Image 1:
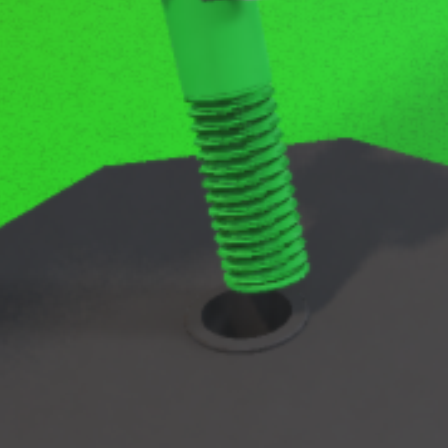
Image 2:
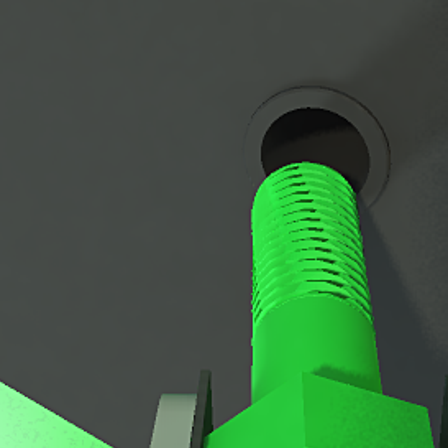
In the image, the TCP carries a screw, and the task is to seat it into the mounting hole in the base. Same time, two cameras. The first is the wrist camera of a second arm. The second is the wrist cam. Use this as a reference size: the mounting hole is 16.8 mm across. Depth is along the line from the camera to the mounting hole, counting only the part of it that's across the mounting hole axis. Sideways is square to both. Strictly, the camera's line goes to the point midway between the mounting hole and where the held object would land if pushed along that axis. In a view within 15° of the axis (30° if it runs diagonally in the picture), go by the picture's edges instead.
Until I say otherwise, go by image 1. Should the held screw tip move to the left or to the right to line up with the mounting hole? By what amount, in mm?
4.6 mm left

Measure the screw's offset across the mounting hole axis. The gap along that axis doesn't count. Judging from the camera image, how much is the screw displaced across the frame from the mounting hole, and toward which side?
4.6 mm toward the right

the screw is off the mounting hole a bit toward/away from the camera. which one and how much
away, 2.6 mm

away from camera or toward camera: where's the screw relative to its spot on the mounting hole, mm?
away from camera, 2.6 mm

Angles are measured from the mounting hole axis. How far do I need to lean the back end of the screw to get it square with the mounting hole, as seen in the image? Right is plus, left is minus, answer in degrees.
6°

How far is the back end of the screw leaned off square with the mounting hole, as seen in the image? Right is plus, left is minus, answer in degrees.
-6°

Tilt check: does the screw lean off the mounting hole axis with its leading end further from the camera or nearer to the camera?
Nearer

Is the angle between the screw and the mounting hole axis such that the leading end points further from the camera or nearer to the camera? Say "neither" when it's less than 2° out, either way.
Nearer
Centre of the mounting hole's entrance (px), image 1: [246, 312]
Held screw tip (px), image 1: [268, 276]
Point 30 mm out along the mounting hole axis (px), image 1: [229, 166]
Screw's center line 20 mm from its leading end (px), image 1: [245, 172]
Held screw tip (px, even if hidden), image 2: [305, 206]
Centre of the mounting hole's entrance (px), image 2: [314, 159]
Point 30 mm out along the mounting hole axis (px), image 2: [269, 255]
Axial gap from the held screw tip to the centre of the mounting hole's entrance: 5.6 mm
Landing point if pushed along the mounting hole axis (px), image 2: [312, 190]
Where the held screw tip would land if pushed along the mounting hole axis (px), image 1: [270, 301]
